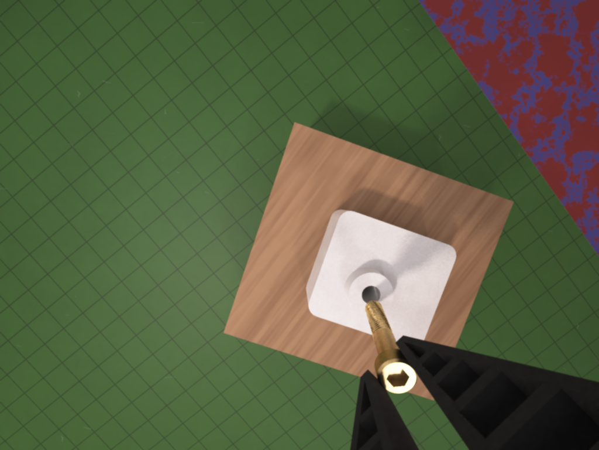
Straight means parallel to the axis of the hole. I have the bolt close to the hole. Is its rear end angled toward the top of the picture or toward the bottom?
Bottom

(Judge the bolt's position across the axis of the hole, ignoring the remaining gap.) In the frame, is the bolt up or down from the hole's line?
It's down from the line in the frame.

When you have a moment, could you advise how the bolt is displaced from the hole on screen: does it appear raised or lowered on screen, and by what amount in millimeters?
Lowered, 3.2 mm

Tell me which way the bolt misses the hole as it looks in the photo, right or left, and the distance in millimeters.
Left, 1.3 millimeters

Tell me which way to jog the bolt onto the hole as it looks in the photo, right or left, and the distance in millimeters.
Right, 1.3 millimeters

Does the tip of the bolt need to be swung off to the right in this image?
No.

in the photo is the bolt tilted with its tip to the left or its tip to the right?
right

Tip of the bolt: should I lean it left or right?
Left.
